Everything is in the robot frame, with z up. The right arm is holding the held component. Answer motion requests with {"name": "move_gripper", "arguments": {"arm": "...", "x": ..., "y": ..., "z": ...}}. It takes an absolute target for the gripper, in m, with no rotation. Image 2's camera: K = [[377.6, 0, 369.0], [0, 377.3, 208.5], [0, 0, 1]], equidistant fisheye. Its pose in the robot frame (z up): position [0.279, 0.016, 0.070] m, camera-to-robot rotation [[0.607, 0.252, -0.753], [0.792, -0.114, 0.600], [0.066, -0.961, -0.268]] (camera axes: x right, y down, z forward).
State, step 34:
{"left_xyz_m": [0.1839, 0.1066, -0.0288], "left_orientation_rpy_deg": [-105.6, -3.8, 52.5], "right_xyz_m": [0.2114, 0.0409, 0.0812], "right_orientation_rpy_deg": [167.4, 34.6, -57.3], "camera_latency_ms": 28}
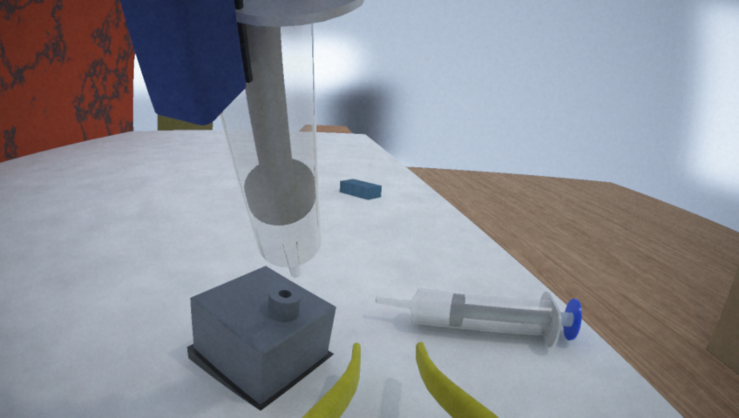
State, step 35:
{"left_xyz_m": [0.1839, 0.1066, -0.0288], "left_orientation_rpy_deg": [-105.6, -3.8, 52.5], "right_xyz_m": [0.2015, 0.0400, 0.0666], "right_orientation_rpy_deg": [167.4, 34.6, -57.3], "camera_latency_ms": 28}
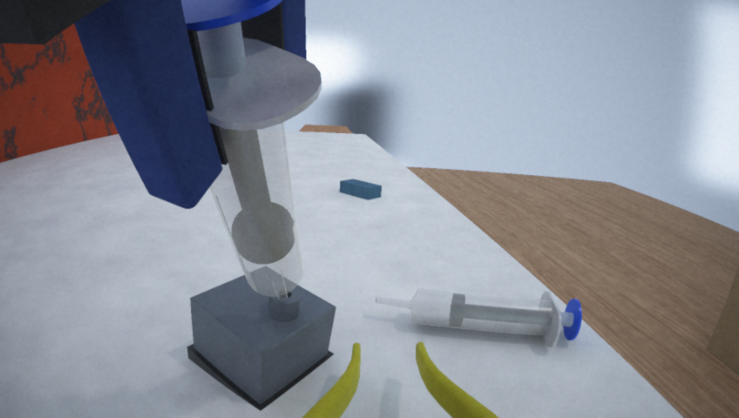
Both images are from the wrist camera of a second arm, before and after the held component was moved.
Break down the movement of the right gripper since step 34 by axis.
[-0.0099, -0.0009, -0.0146]
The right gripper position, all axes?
[0.2015, 0.0400, 0.0666]
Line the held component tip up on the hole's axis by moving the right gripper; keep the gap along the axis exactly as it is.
{"name": "move_gripper", "arguments": {"arm": "right", "x": 0.1979, "y": 0.0429, "z": 0.0669}}
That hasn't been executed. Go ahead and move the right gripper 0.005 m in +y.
{"name": "move_gripper", "arguments": {"arm": "right", "x": 0.2015, "y": 0.0450, "z": 0.0666}}
